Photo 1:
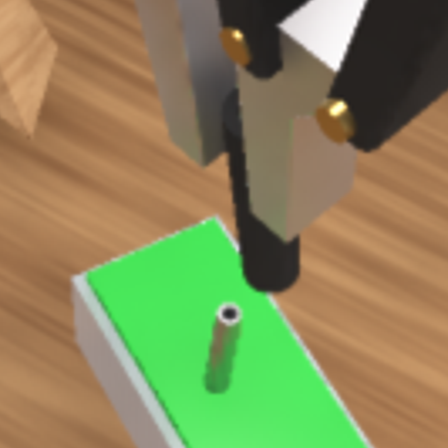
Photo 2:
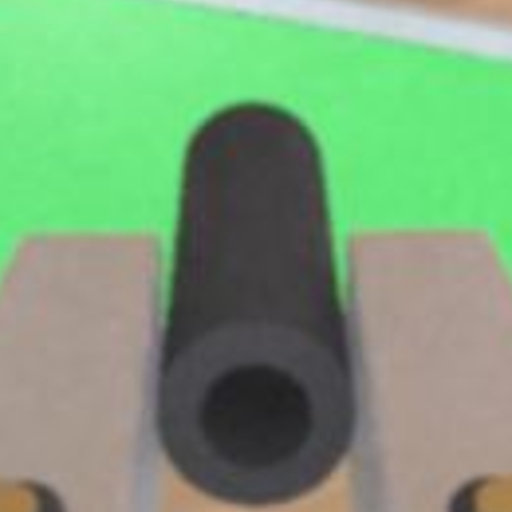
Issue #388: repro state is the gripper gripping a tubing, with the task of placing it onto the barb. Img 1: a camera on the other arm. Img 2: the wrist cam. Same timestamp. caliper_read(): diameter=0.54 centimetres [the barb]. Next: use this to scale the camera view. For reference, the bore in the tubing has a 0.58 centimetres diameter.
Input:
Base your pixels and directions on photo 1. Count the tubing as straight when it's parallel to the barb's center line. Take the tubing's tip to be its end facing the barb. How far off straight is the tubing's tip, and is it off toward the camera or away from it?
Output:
4°, away from the camera
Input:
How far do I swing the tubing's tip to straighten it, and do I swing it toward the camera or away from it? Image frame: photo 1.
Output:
4°, toward the camera
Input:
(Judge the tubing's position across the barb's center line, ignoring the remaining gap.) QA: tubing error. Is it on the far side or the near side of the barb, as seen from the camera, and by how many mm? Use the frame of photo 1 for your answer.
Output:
Far side, 8.8 mm
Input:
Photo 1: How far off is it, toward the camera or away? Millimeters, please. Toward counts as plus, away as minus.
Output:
-8.8 mm
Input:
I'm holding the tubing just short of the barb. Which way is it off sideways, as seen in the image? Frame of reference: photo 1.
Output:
Right.
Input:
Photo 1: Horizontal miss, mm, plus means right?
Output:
5.5 mm
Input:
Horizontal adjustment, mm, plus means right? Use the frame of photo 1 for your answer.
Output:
-5.5 mm
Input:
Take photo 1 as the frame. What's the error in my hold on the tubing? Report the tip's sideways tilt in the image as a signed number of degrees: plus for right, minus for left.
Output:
10°
